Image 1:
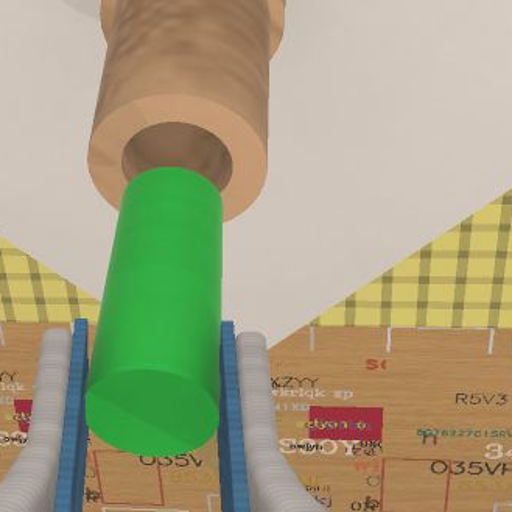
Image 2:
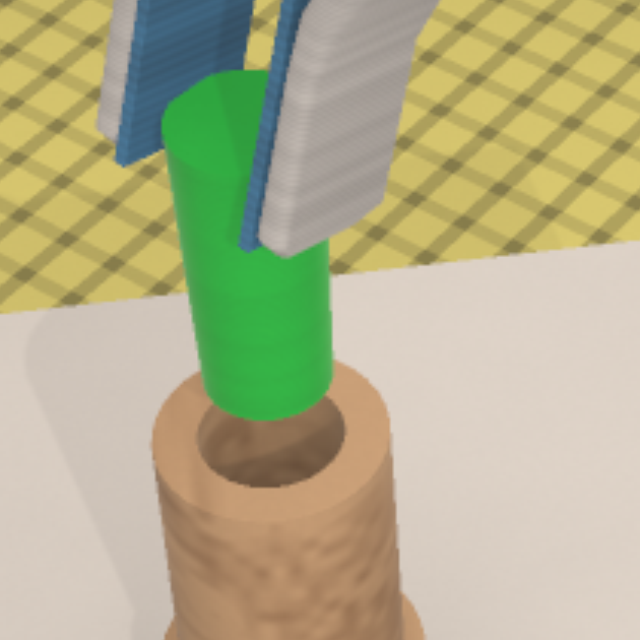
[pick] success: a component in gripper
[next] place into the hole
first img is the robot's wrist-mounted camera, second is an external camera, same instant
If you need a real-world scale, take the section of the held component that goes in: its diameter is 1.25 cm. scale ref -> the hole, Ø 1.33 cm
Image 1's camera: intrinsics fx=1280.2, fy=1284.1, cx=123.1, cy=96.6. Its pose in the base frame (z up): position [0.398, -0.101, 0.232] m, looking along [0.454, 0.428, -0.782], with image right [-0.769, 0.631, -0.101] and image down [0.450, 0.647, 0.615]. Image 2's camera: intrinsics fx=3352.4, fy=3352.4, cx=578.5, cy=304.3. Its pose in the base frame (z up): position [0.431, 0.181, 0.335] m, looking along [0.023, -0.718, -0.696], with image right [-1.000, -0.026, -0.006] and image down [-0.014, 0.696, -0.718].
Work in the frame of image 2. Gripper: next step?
It's lined up and straight, so guide it straight in.
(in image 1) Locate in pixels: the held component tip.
[172, 205]
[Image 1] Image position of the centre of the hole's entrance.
[176, 165]
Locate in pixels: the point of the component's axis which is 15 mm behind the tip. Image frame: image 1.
[162, 303]
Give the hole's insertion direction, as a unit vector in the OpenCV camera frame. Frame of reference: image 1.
[0.10, -0.62, 0.78]
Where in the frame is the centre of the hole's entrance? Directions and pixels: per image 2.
[271, 433]
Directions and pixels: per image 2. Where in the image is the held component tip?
[268, 373]
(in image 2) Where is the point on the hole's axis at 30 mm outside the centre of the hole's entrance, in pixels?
[245, 184]
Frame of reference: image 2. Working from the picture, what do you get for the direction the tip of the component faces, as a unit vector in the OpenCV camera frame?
[0.01, 0.72, 0.70]
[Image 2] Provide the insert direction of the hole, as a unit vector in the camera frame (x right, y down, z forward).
[0.01, 0.72, 0.70]
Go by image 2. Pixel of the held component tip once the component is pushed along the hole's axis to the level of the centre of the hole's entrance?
[273, 431]
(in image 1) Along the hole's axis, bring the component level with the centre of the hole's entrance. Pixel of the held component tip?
[176, 163]
